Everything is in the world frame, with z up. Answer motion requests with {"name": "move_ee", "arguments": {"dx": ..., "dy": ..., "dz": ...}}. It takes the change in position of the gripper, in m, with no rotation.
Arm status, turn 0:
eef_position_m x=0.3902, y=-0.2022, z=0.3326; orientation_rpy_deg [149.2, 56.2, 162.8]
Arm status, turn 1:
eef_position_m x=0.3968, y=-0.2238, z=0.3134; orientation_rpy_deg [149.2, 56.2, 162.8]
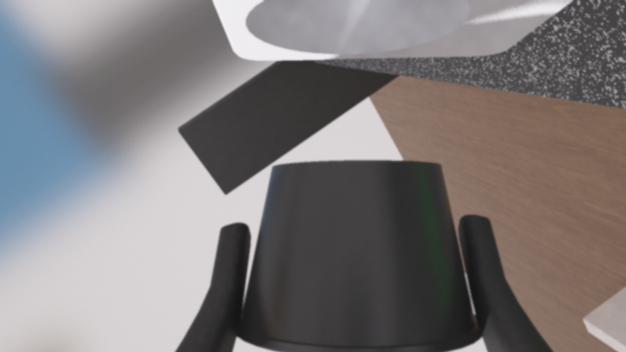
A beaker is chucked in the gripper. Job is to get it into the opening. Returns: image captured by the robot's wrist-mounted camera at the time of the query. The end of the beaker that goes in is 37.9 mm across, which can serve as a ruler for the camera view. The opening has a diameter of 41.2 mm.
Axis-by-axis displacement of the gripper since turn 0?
x=0.0066, y=-0.0216, z=-0.0192

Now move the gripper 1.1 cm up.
{"name": "move_ee", "arguments": {"dx": 0.0000, "dy": 0.0000, "dz": 0.0110}}
